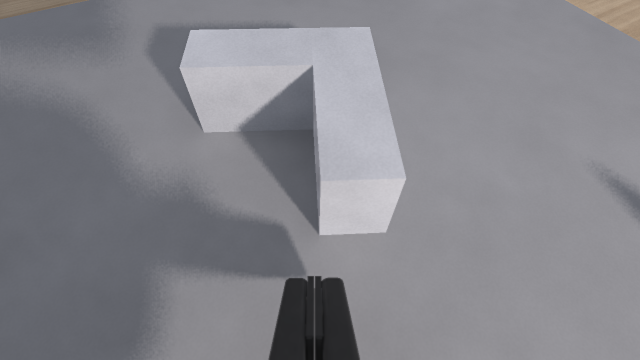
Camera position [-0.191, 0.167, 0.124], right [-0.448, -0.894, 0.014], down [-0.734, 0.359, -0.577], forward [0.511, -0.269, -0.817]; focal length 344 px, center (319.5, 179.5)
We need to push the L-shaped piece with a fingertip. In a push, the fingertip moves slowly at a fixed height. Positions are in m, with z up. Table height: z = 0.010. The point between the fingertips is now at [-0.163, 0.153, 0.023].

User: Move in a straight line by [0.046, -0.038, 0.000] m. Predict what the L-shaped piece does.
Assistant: It slides, and turns counterclockwise by about 15° (seen from above).
